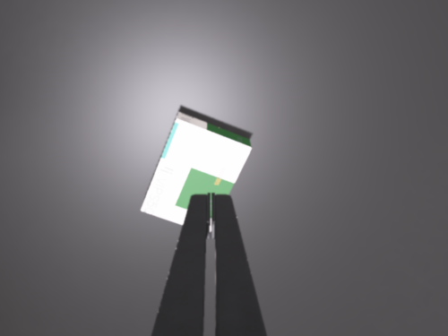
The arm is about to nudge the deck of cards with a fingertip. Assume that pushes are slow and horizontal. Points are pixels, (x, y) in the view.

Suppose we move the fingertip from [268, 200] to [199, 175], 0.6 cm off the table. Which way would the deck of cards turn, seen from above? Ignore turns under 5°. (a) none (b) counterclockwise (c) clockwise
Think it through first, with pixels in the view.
In the view, it goes mostly left.
The center of mass is at [194, 175].
The push's line passes through the center of mass.
Pushing left, through the center of mass, slides it with almost no turn.
Answer: a
